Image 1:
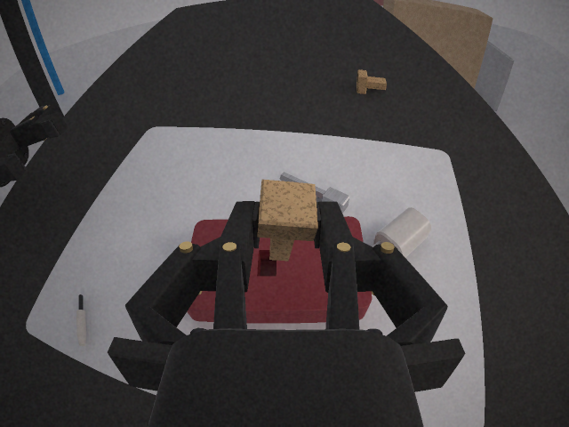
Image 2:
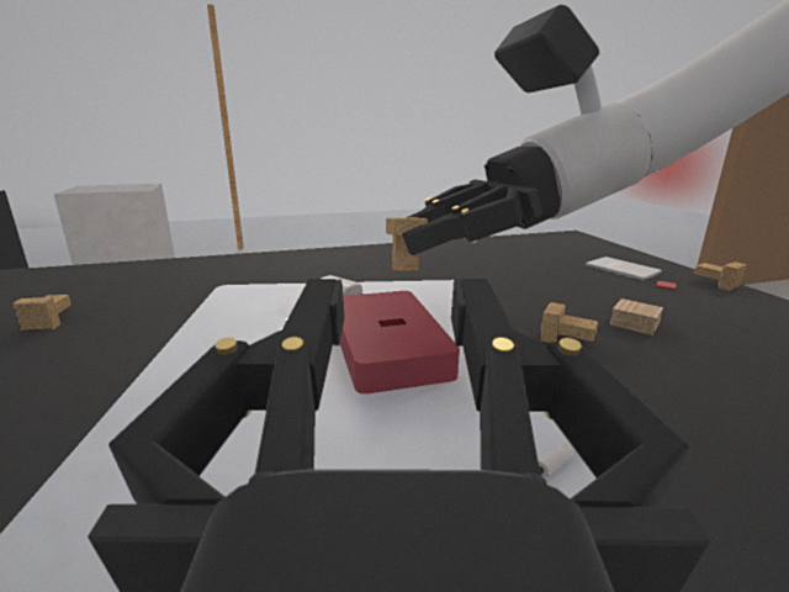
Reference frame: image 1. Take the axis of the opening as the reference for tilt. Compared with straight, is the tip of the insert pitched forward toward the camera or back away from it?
The tip is pitched back away from the camera.

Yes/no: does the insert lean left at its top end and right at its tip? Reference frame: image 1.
no

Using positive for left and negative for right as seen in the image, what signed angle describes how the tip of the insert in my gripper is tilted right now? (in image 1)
9°

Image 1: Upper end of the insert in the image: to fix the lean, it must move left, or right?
left

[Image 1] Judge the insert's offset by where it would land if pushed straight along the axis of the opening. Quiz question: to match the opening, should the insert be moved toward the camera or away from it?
Away from it

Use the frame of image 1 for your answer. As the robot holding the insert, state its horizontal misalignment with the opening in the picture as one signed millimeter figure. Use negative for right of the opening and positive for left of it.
-8 mm
